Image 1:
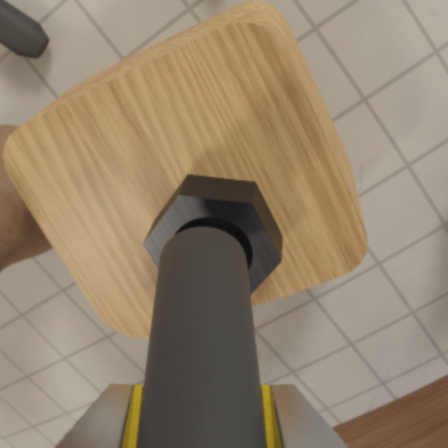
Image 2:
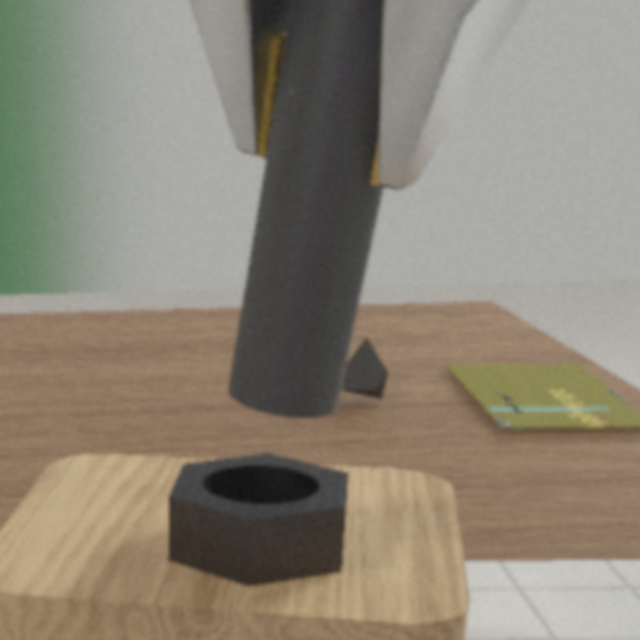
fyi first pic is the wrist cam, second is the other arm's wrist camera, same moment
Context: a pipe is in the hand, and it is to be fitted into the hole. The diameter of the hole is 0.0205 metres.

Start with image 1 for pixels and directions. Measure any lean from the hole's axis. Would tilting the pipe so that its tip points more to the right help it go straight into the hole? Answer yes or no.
yes
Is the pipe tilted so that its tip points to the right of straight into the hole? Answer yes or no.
no
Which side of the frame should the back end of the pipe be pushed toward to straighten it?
Left
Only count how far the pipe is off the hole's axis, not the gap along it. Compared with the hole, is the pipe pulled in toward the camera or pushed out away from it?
Pulled in
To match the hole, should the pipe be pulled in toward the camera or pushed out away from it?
Pushed out
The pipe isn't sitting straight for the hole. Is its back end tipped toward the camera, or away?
Toward
